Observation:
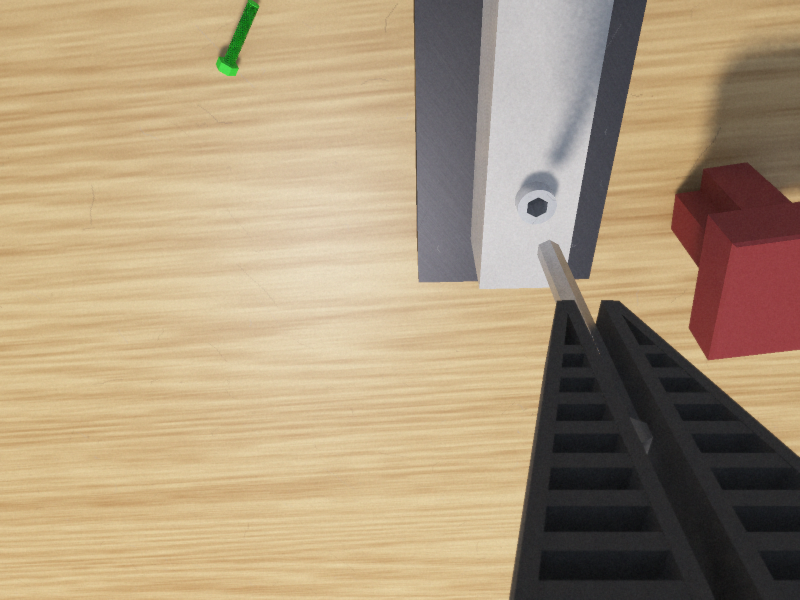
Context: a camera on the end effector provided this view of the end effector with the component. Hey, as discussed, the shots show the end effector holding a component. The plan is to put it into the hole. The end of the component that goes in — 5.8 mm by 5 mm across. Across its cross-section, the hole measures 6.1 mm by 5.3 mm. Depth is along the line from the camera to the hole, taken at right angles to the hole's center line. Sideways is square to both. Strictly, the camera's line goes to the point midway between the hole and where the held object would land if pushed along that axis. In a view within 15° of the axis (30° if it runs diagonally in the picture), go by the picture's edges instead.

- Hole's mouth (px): (537, 207)
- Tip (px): (547, 249)
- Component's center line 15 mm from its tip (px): (560, 280)
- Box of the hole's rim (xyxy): [526, 197, 547, 216]
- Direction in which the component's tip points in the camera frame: [0.01, -0.55, 0.84]
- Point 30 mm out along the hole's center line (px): (561, 271)
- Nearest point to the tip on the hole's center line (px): (549, 239)
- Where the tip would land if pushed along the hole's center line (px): (535, 216)
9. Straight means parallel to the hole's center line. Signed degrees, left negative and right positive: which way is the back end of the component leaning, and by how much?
+2°
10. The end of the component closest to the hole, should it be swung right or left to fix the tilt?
It should be swung right.
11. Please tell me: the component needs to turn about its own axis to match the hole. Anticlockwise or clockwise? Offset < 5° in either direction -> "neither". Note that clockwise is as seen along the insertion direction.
neither
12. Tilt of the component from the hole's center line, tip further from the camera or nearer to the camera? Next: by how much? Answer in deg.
4° further
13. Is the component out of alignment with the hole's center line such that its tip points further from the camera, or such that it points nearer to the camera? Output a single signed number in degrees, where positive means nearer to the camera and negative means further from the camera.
-4
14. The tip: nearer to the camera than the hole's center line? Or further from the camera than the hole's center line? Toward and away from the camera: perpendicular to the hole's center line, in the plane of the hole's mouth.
Further
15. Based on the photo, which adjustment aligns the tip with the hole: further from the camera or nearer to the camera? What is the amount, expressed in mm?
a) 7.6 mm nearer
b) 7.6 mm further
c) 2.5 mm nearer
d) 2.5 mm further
c
